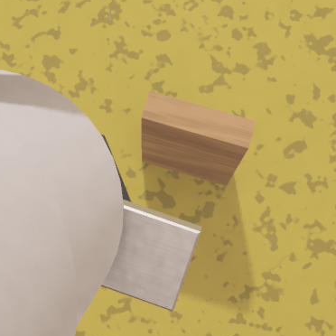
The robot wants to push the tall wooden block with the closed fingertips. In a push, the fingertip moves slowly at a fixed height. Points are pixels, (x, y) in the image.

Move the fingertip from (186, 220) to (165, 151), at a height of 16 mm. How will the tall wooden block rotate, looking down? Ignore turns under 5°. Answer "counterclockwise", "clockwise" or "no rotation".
clockwise
